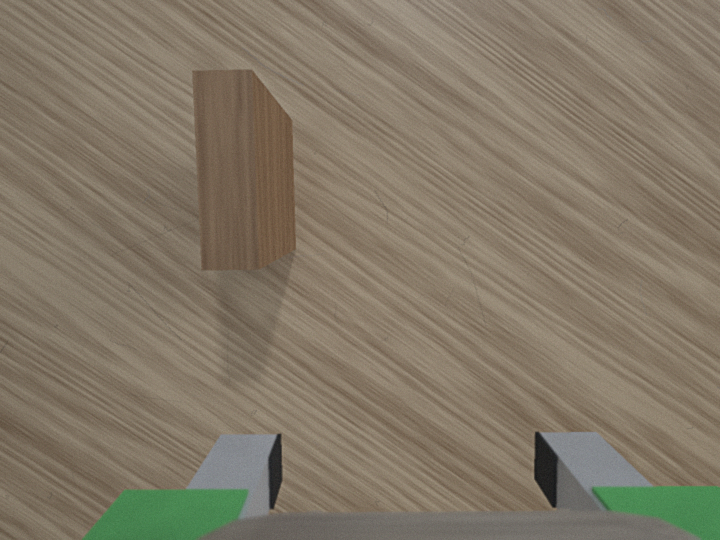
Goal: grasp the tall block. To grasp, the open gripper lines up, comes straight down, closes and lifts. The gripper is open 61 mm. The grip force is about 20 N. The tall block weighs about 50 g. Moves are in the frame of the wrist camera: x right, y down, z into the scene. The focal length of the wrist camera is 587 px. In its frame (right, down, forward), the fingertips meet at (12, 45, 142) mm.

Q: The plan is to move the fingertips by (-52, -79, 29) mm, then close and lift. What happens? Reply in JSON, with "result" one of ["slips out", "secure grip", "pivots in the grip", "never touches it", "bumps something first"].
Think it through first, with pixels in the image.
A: Open fingertips: (117, 154) and (326, 151)
Their height above the table: 83 mm
Way in: clear.
The fingers overlap it by 8 mm from their tips.
Width at the pads: 16 mm
Once gripped, the pads press on it head-on.
Weight: about 50 g
Center of mass: (256, 180), 6 mm horizontally from the middle of where it's gripped
The pads can hold that.
Answer: {"result": "secure grip"}
